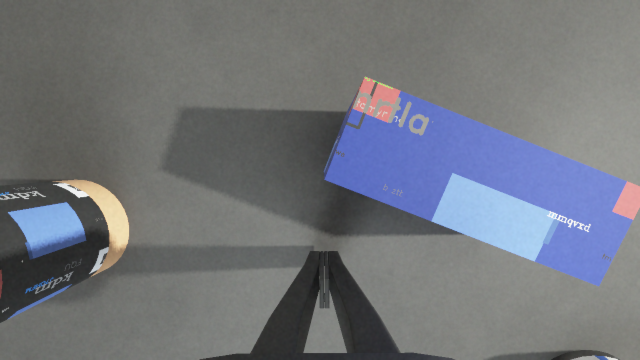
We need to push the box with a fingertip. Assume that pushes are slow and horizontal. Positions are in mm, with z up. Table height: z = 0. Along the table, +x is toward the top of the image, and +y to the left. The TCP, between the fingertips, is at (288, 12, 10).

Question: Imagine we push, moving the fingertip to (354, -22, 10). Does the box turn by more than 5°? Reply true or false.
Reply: true
